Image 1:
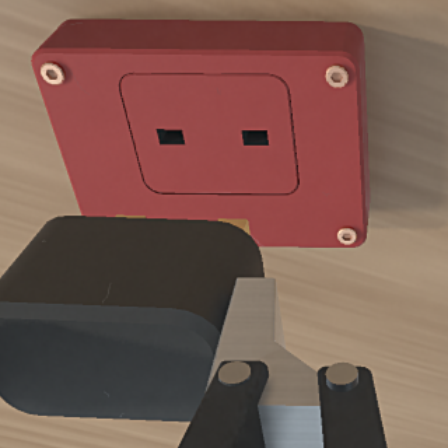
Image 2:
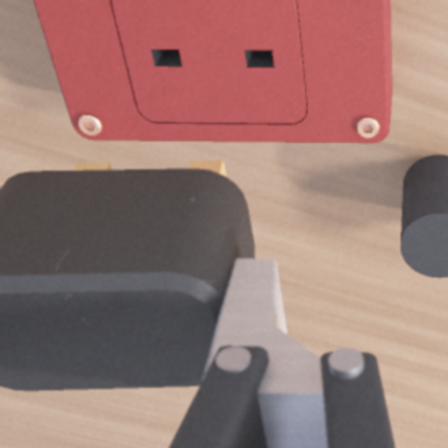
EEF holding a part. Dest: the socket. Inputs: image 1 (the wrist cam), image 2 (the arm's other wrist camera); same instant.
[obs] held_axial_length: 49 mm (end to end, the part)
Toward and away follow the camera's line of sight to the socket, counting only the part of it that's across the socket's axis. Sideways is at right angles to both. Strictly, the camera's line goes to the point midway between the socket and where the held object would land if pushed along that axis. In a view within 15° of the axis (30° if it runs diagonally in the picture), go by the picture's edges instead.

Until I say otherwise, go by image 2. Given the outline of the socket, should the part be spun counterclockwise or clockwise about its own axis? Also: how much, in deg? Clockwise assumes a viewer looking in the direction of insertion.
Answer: 0 deg
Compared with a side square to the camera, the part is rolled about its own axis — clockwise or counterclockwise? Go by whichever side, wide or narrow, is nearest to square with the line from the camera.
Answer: counterclockwise
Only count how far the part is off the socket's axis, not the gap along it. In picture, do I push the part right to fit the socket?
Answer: Yes
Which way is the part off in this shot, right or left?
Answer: It's off to the left.
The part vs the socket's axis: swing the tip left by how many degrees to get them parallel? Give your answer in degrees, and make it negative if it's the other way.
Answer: -4
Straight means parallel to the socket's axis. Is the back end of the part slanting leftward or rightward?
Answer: It slants rightward.
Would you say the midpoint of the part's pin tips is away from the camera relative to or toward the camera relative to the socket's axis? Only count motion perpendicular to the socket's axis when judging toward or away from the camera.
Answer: away
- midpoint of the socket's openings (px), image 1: (213, 137)
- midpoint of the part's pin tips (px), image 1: (184, 224)
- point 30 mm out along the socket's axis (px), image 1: (187, 198)
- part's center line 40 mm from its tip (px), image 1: (119, 340)
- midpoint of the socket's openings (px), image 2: (213, 58)
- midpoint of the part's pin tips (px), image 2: (153, 168)
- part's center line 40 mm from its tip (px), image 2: (105, 306)
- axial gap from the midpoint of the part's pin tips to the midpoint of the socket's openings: 45.4 mm
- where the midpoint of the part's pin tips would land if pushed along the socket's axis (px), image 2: (201, 70)
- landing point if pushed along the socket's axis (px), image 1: (224, 127)
